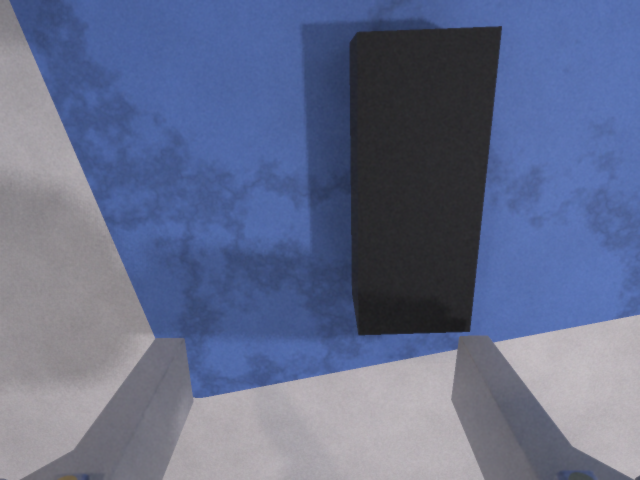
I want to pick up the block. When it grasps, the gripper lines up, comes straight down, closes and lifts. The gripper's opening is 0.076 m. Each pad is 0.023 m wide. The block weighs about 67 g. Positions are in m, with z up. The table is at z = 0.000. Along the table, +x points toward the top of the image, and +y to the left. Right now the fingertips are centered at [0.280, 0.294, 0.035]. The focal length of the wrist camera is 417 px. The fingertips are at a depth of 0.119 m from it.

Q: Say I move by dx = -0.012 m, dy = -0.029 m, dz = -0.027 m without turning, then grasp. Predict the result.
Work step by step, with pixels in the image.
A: Open fingertips: [297, 350] and [510, 348]
Their height above the table: 0.008 m
Way in: clear.
Between the pads: nothing. They close 0.008 m to the side of it.
Answer: The fingers miss it, and close on air.
